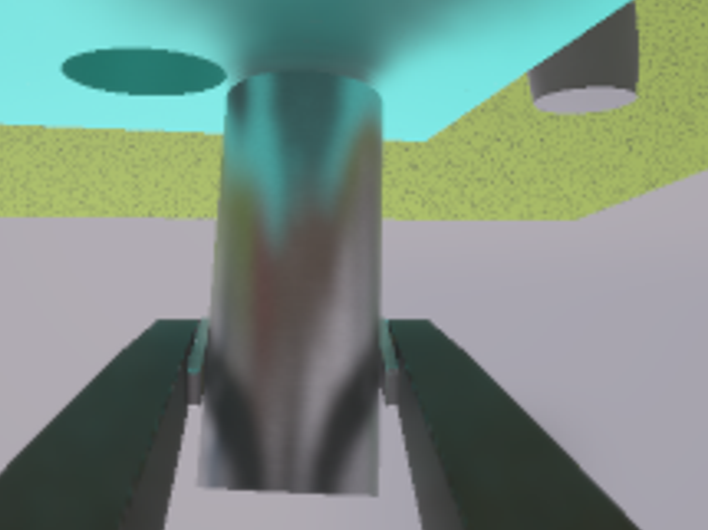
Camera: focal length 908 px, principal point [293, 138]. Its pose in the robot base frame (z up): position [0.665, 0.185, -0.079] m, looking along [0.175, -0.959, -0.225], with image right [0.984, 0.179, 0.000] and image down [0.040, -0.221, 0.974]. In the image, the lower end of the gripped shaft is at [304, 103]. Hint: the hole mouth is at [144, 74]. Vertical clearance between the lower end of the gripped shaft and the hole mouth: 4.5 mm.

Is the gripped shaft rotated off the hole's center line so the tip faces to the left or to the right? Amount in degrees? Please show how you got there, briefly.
Tip at [304, 103]
50 mm back along its center line: [290, 424]
If it were straight, that would be at [305, 424]
The difference has a component of 18.7 px to the left
At about 6.78 px/mm, that's 18.7 / 6.78 = 2.8 mm
Its back end leans asin(2.8 / 50) = 3° that way, so its tip points to the right
So: Right, 3°
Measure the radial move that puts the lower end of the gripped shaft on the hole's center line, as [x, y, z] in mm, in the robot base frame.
[-25.8, -2.8, 0.0]
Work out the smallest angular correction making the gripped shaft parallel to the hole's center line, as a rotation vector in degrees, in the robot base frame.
[7, 4, 0]
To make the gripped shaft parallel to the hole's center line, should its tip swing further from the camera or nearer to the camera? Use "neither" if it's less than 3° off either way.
Nearer
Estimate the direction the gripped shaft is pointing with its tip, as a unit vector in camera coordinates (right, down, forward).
[0.05, -0.94, 0.35]
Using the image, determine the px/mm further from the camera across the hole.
1.9
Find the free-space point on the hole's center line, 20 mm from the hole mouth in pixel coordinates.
[140, 196]
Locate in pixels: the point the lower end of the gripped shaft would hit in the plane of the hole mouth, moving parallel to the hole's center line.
[304, 77]
